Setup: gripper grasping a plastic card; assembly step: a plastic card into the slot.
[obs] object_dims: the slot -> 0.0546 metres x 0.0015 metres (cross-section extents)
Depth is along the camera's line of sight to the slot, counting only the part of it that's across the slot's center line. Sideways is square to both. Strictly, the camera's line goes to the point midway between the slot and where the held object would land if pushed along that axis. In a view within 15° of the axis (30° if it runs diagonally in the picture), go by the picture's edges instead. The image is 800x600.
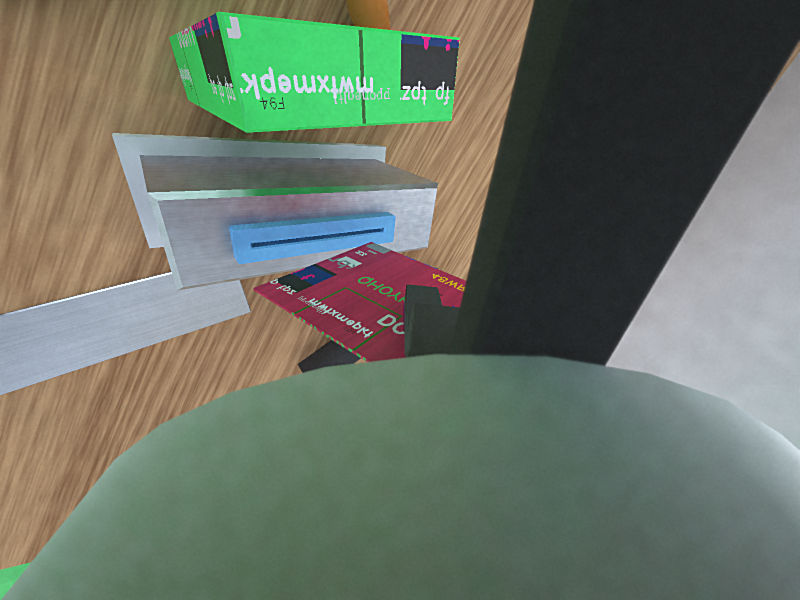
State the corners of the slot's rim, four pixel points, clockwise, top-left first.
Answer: (254, 243), (382, 228), (382, 231), (254, 247)
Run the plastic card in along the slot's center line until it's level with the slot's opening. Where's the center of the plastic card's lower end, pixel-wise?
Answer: (308, 248)
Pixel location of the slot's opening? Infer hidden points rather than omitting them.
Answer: (325, 237)
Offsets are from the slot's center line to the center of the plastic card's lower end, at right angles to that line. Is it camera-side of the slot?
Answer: Yes.
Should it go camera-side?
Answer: No.
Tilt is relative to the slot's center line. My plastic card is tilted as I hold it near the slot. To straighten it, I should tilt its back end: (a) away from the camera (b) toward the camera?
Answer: b
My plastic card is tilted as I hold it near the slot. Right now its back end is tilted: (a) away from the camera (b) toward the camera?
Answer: a
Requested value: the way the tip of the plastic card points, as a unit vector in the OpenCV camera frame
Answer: [-0.80, -0.40, 0.44]
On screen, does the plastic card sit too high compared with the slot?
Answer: No
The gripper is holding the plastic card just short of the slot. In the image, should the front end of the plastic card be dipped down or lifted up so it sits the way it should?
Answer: up
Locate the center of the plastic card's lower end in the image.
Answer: (321, 262)
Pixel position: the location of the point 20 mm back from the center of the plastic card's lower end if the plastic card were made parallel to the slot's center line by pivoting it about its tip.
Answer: (346, 287)
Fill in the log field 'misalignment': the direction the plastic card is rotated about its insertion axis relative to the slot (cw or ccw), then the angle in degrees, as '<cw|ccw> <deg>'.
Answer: ccw 2
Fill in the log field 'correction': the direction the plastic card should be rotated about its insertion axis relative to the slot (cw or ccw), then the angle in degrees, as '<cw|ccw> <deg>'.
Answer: cw 2
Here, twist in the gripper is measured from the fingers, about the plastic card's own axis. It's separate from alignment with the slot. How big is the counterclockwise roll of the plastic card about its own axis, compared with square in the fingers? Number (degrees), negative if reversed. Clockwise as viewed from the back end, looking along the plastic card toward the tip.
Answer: 2
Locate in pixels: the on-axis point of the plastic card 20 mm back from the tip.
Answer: (362, 282)
